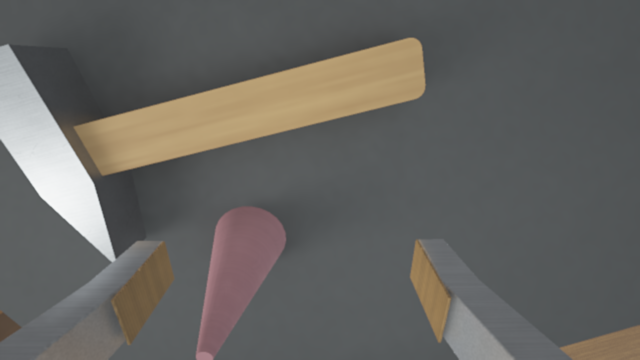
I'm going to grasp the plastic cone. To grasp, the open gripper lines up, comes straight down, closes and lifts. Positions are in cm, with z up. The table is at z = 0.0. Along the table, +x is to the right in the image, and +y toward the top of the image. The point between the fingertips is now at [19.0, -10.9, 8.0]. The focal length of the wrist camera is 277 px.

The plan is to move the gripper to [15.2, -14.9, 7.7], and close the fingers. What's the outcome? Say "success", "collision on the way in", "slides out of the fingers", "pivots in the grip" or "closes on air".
success

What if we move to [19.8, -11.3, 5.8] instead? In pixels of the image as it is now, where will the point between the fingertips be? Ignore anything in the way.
[315, 235]

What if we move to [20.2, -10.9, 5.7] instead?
[323, 226]

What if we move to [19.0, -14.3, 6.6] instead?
[297, 300]

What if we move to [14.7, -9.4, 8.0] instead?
[166, 226]

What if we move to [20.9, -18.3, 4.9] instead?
[334, 329]

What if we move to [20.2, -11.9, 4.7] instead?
[322, 232]

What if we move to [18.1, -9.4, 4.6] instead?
[277, 187]

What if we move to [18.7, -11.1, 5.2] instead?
[290, 224]
